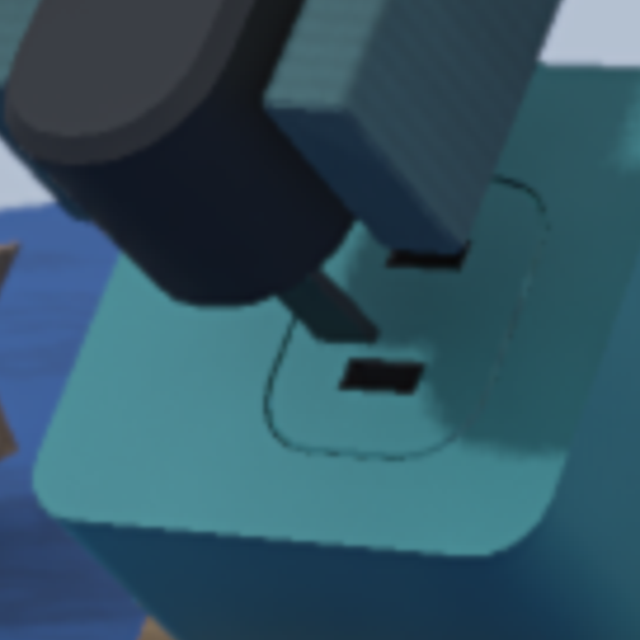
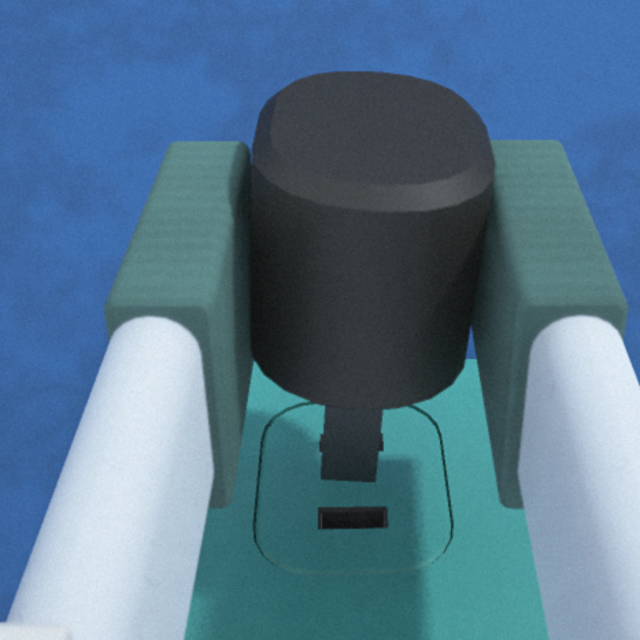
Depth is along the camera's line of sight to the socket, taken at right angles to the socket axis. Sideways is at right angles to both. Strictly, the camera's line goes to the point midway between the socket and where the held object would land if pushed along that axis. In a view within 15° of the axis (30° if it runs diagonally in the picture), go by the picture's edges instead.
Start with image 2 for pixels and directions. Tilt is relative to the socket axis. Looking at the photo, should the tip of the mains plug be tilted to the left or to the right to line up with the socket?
To the right.
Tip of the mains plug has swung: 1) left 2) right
1
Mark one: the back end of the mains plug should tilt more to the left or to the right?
left
